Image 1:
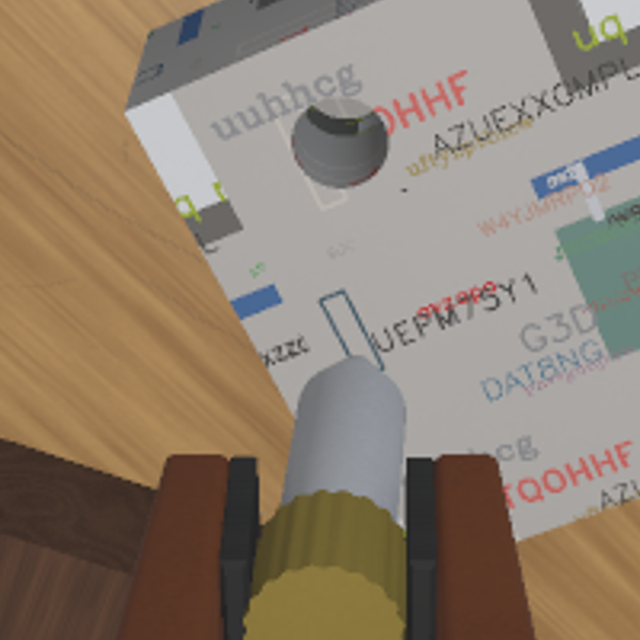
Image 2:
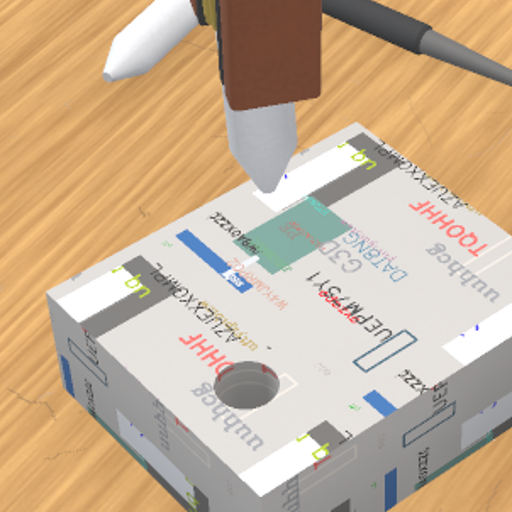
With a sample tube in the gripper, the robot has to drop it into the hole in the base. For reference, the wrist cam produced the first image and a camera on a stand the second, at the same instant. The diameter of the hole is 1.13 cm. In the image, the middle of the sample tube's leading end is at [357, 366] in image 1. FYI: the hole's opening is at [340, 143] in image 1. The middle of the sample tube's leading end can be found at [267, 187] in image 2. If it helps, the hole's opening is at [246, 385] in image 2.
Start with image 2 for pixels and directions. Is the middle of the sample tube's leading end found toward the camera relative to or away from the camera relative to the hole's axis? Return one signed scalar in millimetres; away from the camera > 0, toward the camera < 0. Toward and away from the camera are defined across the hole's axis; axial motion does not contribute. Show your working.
Image 2: leading end at [267, 187], hole at [246, 385]
Image 1: leading end at [357, 366], hole at [340, 143]
Let g be the gap along the axis, d the offset away from image 2's camera, and s the offset to the right in image 2
s ≈ 5.6 mm
In image 2 it looks 30.6 mm out along the axis: 0.68 g + 0.73 d - 0.01 s = 30.6
In image 1 it looks 3.6 mm across the axis (right is positive): 0.99 d - 0.1 s = 3.6
Solving: g = 40.6 mm, d = 4.2 mm
So: +4.2
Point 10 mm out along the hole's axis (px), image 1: [337, 179]
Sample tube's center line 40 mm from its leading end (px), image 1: [329, 587]
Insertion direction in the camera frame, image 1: [0.01, -0.58, 0.82]
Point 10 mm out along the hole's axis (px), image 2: [243, 344]
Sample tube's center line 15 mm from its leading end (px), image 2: [260, 115]
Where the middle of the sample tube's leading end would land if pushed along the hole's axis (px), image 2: [278, 365]
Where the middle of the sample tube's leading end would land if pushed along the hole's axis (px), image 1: [366, 194]
